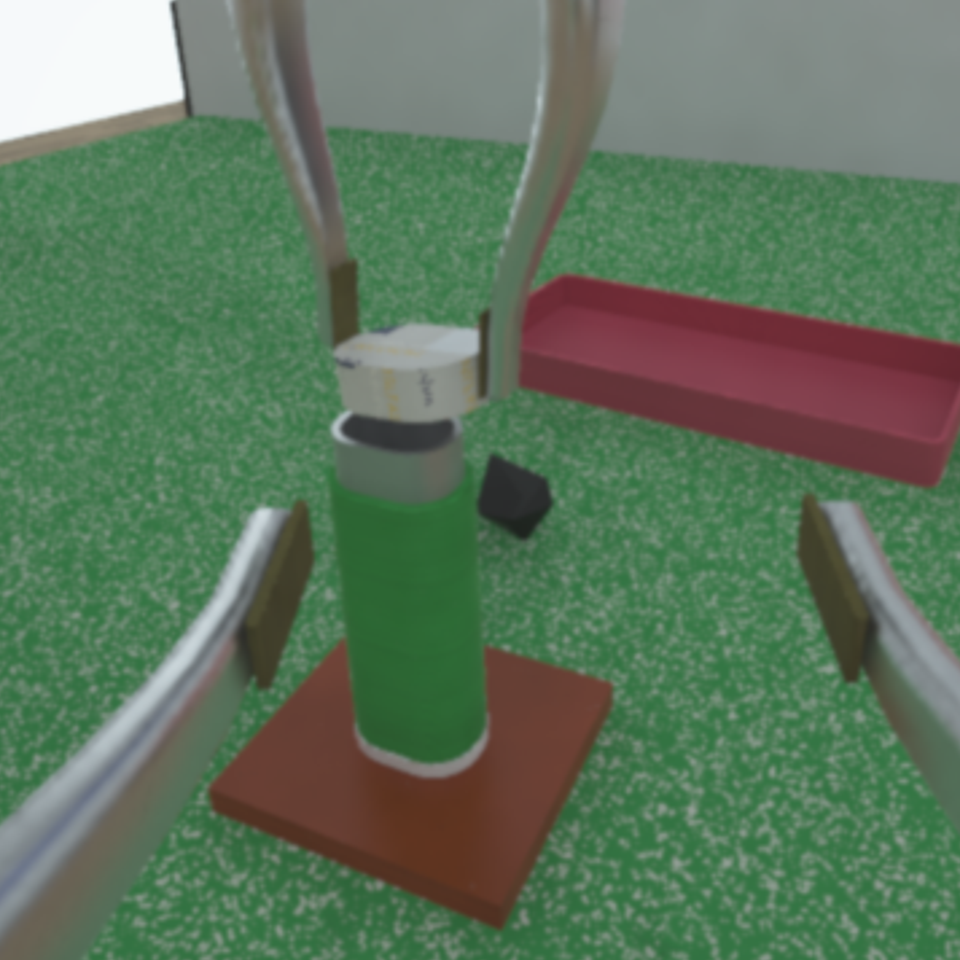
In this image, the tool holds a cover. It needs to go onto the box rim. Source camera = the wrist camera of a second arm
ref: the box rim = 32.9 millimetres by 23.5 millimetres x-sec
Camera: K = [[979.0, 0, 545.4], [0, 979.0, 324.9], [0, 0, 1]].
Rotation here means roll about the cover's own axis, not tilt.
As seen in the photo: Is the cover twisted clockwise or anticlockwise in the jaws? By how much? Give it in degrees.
clockwise, 4 degrees
